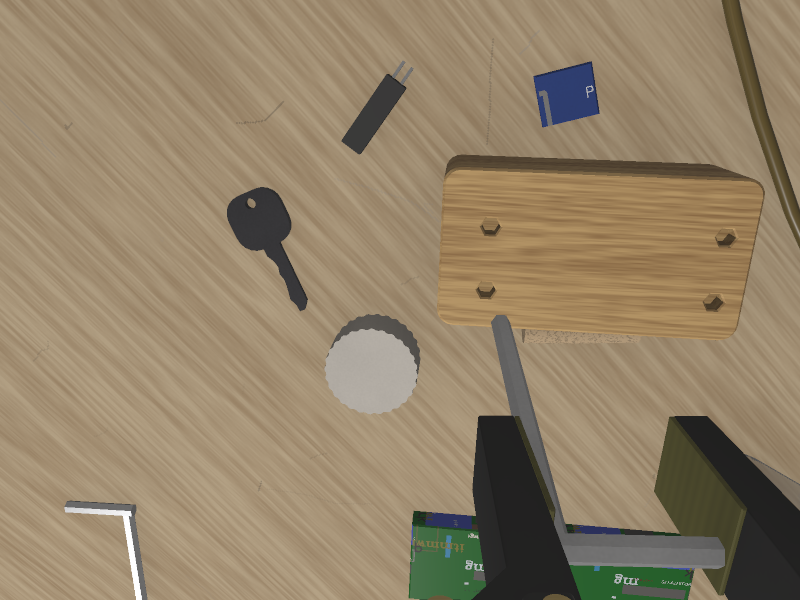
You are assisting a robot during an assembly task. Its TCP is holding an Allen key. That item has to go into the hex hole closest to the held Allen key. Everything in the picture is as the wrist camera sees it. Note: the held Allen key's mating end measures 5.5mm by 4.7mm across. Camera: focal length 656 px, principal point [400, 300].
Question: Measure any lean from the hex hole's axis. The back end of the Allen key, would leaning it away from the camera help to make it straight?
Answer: No
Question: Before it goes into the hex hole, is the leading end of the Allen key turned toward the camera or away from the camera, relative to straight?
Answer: toward
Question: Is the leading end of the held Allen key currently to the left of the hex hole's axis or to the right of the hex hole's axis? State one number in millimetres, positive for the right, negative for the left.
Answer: 3
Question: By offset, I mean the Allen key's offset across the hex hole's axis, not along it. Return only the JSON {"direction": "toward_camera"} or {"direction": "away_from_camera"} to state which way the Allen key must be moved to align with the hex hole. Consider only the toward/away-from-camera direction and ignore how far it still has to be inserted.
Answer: {"direction": "toward_camera"}
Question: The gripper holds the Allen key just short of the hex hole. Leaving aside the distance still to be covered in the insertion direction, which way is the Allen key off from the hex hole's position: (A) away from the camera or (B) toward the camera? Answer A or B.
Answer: A
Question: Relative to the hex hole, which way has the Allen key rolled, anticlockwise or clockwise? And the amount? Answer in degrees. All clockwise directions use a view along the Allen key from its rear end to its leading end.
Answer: 0°
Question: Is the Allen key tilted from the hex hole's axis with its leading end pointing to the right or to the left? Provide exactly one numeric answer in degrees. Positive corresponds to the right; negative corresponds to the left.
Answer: -3
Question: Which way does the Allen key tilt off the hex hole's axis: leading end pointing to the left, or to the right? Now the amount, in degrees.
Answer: 3° left
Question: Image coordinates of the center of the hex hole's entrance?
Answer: [486, 289]
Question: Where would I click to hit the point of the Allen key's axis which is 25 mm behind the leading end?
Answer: [512, 371]
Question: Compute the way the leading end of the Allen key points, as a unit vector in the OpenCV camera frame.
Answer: [0.01, -0.46, 0.89]
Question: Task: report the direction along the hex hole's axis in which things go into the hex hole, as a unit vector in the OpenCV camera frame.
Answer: [0.09, -0.32, 0.94]
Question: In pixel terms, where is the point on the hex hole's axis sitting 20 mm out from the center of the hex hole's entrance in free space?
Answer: [488, 310]
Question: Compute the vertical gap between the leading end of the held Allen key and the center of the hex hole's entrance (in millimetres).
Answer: 26
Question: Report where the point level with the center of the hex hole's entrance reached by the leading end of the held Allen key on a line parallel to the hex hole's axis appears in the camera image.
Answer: [496, 292]
